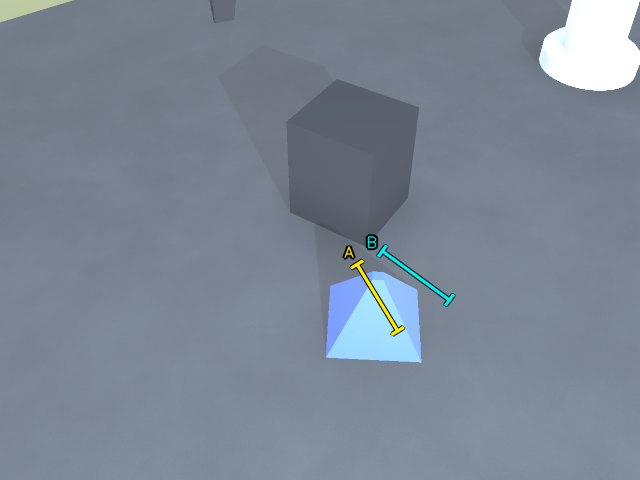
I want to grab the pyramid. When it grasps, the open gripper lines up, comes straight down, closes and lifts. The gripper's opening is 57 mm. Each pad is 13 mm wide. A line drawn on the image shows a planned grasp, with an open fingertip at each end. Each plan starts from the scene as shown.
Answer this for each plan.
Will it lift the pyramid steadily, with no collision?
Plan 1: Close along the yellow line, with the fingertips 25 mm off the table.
No.
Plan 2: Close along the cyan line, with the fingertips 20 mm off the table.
No.
